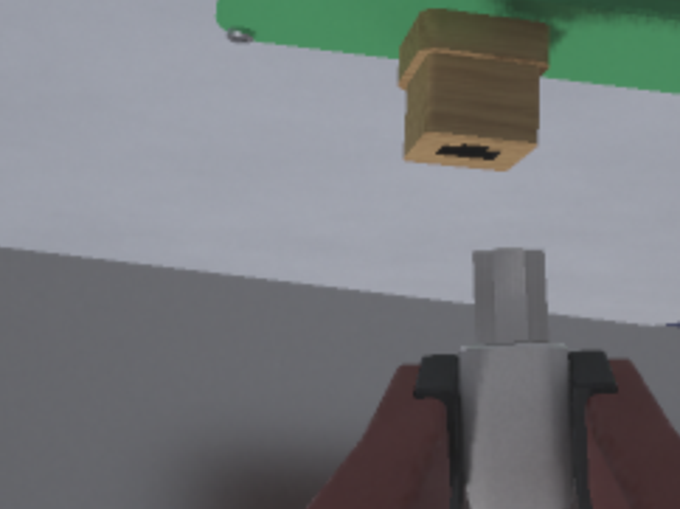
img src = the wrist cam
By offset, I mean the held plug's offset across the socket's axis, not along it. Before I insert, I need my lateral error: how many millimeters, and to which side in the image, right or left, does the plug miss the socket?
7.6 mm, right
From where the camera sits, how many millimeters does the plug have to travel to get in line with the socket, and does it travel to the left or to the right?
7.6 mm, to the left
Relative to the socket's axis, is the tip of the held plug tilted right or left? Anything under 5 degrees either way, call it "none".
none
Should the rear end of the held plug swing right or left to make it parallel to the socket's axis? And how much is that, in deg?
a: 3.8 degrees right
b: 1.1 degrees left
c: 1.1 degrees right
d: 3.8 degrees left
d
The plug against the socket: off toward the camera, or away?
toward the camera
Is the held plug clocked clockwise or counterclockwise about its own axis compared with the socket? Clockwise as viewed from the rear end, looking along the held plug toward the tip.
counterclockwise
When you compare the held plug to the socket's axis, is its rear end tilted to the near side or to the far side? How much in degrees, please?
3.8 degrees to the far side
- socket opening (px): [468, 152]
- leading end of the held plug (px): [508, 251]
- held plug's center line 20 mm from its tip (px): [514, 377]
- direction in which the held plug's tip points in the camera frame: [-0.03, -0.96, 0.27]
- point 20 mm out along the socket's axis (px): [465, 253]
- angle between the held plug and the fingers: 71.6 degrees
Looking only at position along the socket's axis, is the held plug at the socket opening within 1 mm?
no
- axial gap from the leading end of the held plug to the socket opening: 24.6 mm
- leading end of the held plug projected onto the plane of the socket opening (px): [510, 109]
